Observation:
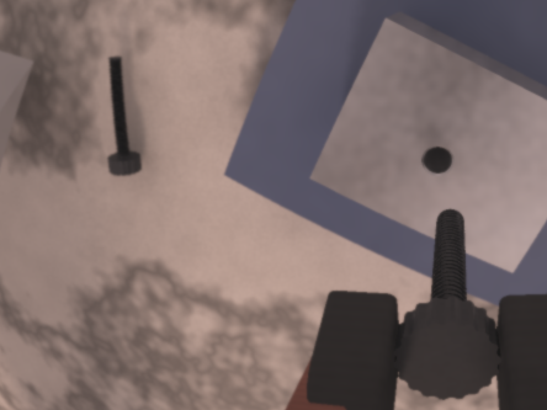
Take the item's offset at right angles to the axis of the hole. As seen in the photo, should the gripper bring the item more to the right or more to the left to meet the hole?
It should bring it more to the left.
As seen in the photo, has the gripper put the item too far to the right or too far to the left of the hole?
It has put it too far to the right.
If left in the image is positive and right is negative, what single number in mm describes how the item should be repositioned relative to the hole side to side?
+2.3 mm
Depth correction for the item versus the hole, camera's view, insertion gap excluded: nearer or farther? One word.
nearer
